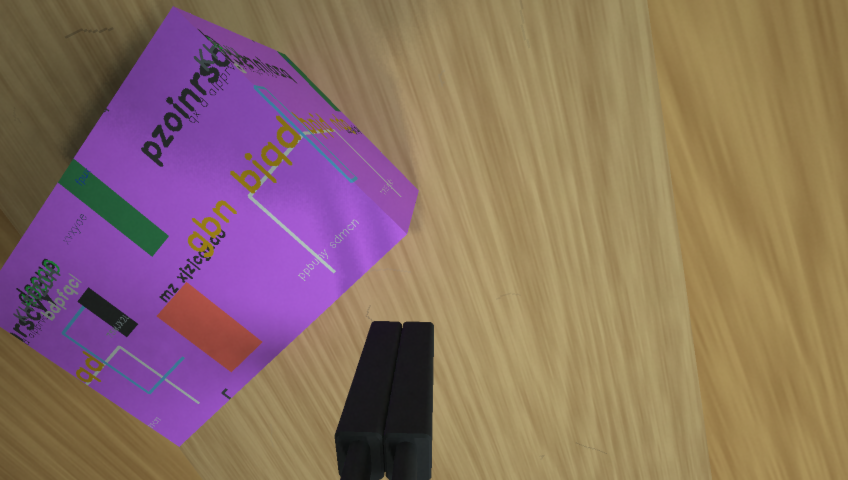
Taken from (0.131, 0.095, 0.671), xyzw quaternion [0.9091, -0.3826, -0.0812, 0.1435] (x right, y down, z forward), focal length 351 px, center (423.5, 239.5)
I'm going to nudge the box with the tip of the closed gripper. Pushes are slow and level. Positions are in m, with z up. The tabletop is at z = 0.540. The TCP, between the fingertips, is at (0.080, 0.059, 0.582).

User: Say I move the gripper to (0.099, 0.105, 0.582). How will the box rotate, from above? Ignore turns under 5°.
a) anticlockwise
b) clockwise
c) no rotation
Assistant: a

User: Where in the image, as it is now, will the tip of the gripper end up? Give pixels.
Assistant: (321, 184)

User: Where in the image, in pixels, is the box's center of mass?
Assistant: (235, 239)

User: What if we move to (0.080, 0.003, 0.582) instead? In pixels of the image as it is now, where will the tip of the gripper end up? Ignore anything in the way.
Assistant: (525, 440)

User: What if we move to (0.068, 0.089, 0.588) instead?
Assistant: (289, 310)

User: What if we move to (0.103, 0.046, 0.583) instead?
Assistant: (490, 321)

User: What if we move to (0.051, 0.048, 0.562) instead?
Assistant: (376, 370)
